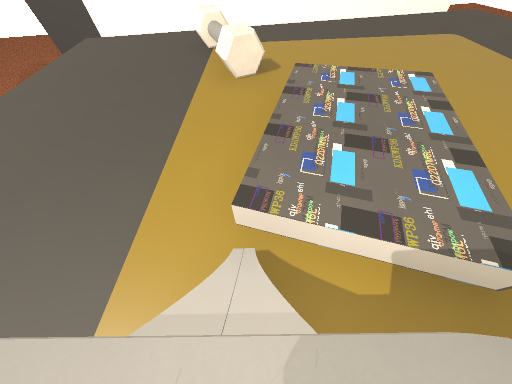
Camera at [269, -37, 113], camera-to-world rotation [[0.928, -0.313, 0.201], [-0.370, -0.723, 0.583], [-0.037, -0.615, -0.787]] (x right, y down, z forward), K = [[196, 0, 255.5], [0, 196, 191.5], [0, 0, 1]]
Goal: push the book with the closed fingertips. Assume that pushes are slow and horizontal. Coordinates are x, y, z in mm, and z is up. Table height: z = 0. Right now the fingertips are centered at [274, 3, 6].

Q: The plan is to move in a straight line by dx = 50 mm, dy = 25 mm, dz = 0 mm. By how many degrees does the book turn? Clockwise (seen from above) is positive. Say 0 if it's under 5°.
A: 0

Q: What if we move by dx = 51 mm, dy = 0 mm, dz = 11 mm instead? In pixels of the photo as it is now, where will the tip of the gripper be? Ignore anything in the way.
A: [327, 215]
